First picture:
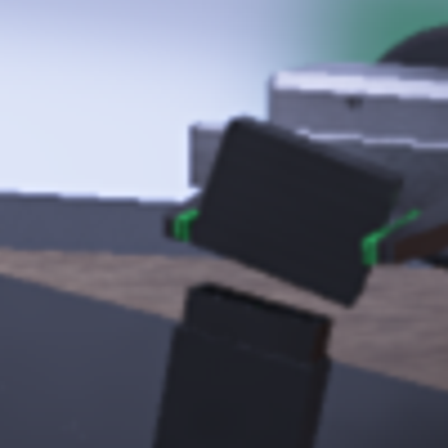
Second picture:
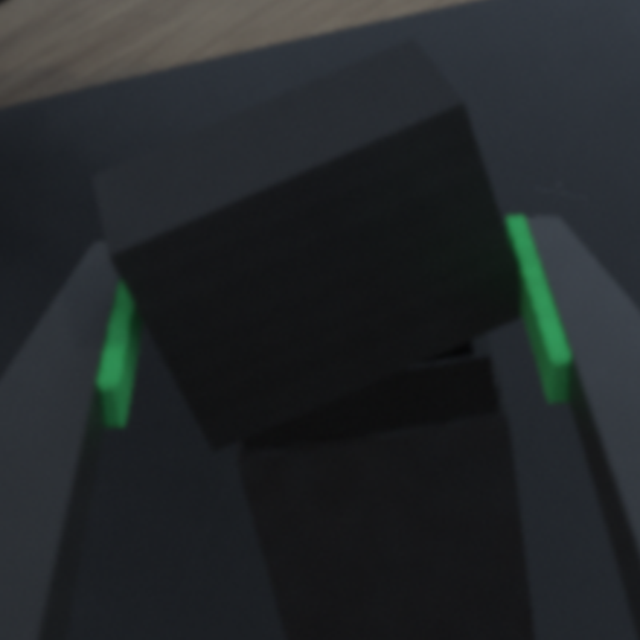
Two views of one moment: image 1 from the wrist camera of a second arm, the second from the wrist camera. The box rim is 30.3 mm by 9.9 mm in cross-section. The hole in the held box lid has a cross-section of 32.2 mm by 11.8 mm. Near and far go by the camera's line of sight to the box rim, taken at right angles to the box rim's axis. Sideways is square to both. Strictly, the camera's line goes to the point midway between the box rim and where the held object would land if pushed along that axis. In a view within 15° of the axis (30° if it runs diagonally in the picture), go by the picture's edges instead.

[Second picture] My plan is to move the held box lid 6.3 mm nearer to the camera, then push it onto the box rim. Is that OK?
Not yet. That move goes the wrong way. Swing the held box lid's top 9 deg to the right and 4 deg further from the camera, pivoting on its leading end. Twist it 12 deg clockwise, as seen from its top. Move the held box lid 6.3 mm further from the camera. Then push it straight on.

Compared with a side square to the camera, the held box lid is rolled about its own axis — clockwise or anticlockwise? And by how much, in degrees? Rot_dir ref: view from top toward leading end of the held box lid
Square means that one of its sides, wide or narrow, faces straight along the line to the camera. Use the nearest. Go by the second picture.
1 deg anticlockwise

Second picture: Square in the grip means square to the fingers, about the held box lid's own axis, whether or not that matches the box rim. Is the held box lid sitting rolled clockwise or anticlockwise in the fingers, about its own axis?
Anticlockwise
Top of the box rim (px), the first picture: (260, 302)
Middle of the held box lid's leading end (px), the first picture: (275, 270)
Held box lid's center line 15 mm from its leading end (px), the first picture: (299, 203)
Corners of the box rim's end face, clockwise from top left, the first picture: (186, 287), (207, 280), (334, 317), (317, 325)
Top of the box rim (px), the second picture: (357, 352)
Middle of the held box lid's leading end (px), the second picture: (354, 341)
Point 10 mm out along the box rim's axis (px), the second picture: (343, 281)
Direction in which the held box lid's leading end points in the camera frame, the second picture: [0.32, 0.79, 0.53]
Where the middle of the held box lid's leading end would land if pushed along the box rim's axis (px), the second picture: (362, 383)
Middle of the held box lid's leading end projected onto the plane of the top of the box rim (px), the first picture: (271, 297)

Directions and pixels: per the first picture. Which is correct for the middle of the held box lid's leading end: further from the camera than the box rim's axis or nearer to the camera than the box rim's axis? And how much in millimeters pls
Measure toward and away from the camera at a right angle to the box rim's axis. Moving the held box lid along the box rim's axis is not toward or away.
5.9 mm further

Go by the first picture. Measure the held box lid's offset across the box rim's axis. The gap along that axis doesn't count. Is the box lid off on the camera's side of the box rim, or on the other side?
the other side
